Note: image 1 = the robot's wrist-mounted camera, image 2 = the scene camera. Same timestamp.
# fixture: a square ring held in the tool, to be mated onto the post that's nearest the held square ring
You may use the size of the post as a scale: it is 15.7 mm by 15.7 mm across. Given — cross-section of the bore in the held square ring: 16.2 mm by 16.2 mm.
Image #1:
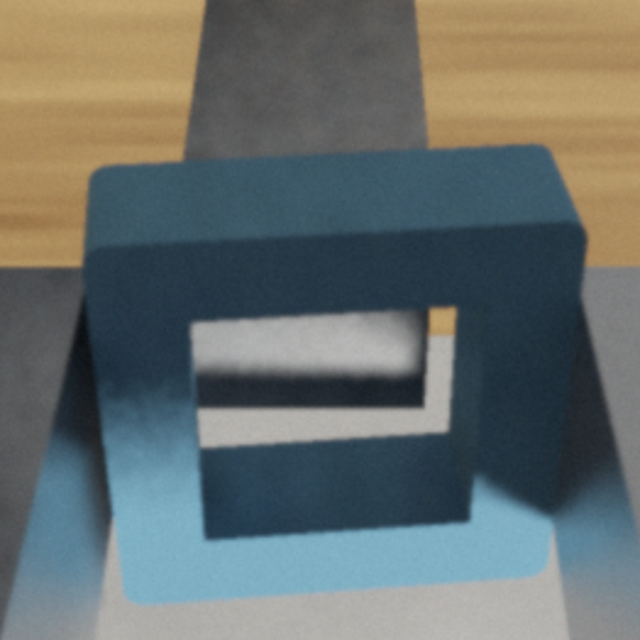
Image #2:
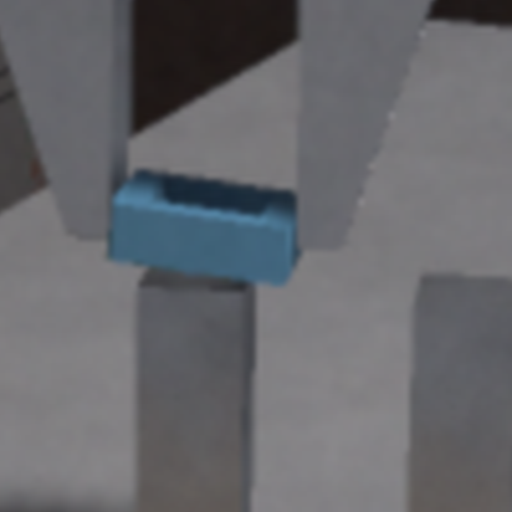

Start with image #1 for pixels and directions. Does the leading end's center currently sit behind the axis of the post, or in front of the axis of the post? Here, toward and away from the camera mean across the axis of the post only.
In front
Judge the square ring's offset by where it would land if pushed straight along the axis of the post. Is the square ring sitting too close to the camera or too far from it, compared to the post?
Too close
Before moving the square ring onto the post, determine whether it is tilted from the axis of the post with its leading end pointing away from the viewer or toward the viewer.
Away
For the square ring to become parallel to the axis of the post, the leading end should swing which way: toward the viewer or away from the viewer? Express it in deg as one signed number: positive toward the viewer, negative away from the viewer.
3
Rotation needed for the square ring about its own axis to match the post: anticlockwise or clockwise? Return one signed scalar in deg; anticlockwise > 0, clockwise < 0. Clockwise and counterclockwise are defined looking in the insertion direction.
0
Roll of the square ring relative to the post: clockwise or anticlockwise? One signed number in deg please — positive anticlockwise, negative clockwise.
0
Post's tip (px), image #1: (306, 318)
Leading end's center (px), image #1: (324, 339)
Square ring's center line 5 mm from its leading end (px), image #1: (332, 390)
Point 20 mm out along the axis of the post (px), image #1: (301, 555)
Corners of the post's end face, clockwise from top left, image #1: (174, 216), (435, 216), (424, 409), (190, 409)
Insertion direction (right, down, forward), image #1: [0.00, -0.65, 0.76]
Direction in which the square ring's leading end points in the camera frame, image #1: [-0.10, -0.60, 0.79]
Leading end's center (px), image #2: (206, 255)
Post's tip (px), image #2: (197, 275)
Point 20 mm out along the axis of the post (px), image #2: (199, 142)
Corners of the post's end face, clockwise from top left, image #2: (152, 258), (257, 264), (244, 292), (137, 286)
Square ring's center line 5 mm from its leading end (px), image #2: (210, 222)
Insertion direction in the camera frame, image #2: [-0.03, 0.94, 0.35]
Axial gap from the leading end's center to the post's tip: 2.9 mm
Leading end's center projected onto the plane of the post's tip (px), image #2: (206, 274)
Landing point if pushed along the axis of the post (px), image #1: (324, 310)
